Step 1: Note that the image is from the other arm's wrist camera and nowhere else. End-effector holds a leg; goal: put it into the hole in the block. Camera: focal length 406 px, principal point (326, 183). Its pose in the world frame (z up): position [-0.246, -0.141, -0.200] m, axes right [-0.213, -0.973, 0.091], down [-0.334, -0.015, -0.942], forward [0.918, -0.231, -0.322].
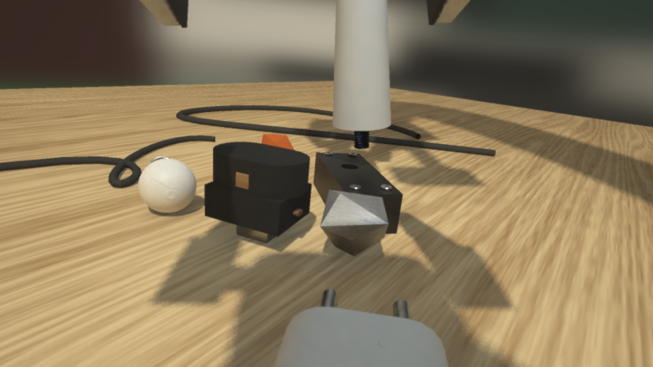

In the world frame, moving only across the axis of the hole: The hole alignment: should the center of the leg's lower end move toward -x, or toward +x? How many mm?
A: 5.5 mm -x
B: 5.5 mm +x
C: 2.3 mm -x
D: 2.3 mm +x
A
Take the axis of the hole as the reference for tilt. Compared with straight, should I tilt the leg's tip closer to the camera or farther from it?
Closer to the camera.
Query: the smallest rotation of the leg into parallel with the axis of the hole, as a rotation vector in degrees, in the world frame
[7, 0, 0]
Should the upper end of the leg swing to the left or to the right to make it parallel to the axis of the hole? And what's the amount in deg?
right, 7 deg
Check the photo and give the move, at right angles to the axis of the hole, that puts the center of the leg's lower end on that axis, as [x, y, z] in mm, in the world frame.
[-5.5, 6.8, 0.0]
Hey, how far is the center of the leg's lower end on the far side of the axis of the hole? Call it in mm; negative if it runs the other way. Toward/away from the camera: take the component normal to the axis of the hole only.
7.3
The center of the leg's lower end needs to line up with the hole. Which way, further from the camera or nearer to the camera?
nearer
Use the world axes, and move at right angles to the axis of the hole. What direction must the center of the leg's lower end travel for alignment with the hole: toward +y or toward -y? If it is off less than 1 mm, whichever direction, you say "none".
+y
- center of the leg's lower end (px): (361, 147)
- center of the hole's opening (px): (349, 166)
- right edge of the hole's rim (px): (358, 167)
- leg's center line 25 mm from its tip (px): (361, 96)
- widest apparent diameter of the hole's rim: 17 px
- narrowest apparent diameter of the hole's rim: 5 px
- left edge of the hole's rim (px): (340, 165)
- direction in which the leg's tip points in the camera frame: [0.03, 0.93, 0.35]
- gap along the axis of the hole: 8.8 mm
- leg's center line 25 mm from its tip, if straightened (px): (367, 96)
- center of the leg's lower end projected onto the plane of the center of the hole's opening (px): (359, 163)
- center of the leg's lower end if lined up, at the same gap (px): (351, 149)
